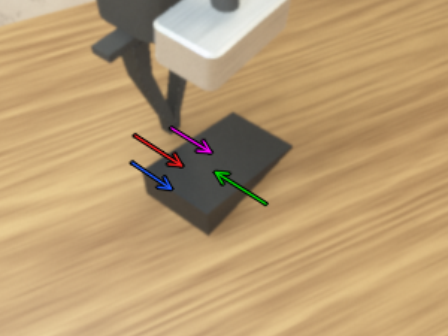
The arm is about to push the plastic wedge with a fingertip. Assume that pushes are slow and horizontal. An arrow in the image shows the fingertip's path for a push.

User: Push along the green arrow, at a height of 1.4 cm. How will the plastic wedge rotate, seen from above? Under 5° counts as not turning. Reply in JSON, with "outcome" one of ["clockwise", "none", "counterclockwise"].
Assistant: {"outcome": "none"}
